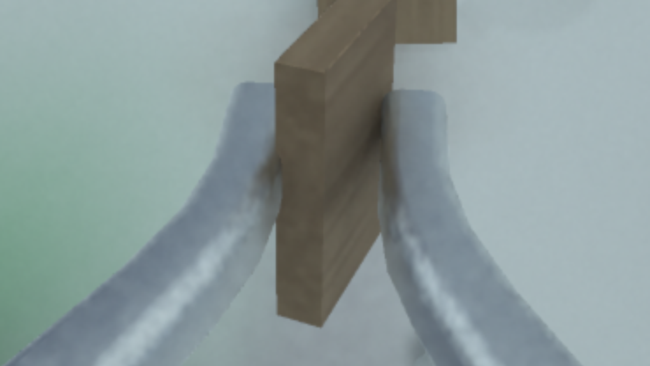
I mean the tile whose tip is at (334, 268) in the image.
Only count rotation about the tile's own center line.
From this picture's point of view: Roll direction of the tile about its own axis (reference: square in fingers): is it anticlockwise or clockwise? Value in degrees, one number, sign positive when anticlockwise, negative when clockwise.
-19
